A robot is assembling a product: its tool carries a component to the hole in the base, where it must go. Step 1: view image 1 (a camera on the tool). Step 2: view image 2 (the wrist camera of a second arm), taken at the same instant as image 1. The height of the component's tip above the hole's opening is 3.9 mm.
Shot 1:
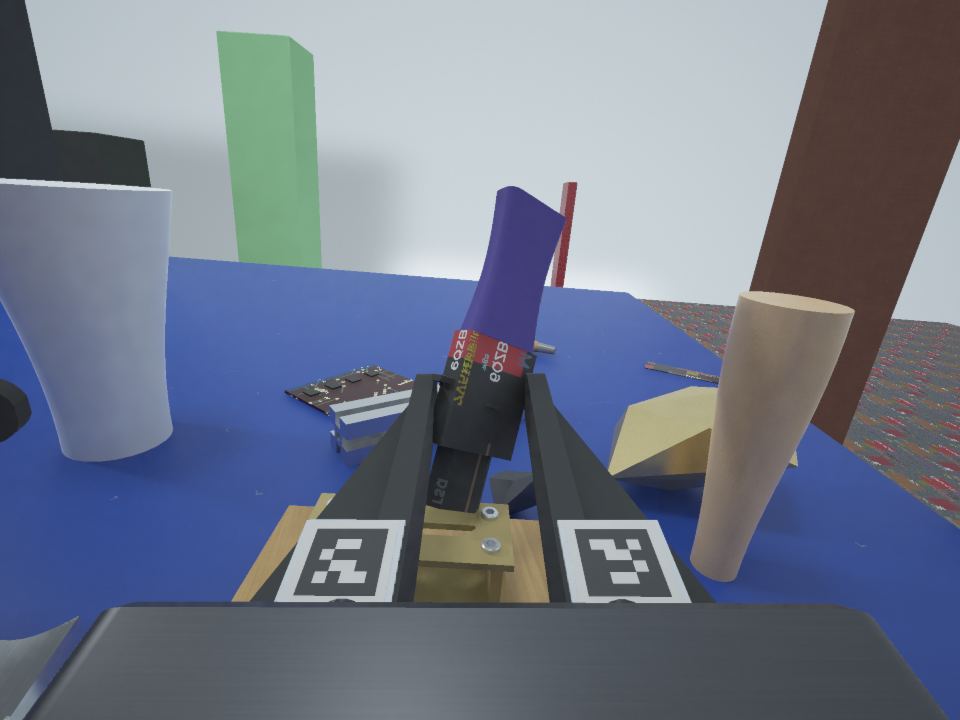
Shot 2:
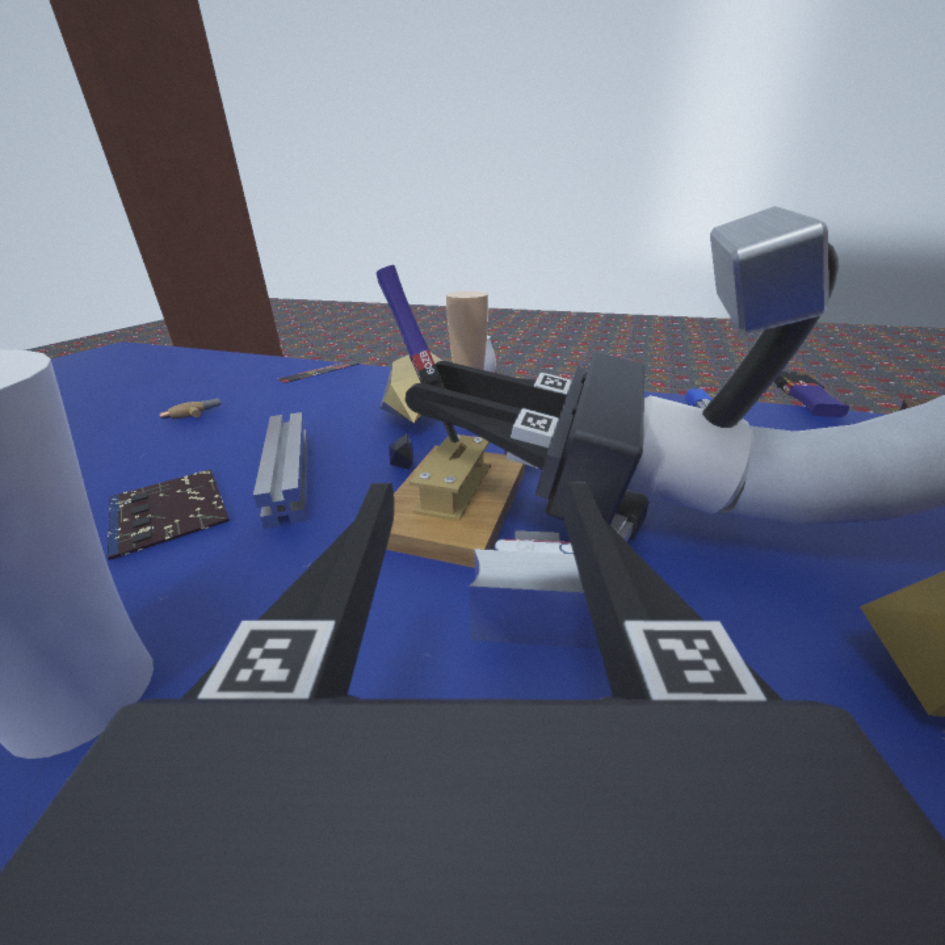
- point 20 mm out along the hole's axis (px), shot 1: (442, 462)
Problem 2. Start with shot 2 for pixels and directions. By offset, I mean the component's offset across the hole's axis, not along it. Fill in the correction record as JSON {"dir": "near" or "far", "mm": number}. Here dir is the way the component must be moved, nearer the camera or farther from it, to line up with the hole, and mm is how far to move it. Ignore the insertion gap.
{"dir": "near", "mm": 4.5}
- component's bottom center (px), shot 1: (453, 509)
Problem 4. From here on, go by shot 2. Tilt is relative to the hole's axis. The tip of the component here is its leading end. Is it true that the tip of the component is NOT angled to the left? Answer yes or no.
yes
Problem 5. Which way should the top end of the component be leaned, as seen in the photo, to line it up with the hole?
Right
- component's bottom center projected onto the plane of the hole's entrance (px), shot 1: (453, 521)
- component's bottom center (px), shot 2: (455, 441)
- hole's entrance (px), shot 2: (459, 451)
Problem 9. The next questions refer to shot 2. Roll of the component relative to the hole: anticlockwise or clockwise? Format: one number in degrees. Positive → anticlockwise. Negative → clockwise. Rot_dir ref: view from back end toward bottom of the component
31
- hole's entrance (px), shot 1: (438, 529)
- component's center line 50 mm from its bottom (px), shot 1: (500, 329)
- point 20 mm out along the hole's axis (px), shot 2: (457, 415)
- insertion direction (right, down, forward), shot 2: [0.02, 0.86, 0.51]
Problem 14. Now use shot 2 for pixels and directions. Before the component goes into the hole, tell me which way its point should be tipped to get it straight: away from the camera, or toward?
Away
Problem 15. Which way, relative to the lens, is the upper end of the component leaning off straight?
Away from the lens
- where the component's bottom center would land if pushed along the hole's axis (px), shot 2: (455, 447)
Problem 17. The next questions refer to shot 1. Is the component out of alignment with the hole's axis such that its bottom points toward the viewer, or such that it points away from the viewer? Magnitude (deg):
toward, 26°
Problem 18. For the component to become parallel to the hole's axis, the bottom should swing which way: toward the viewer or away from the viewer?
away
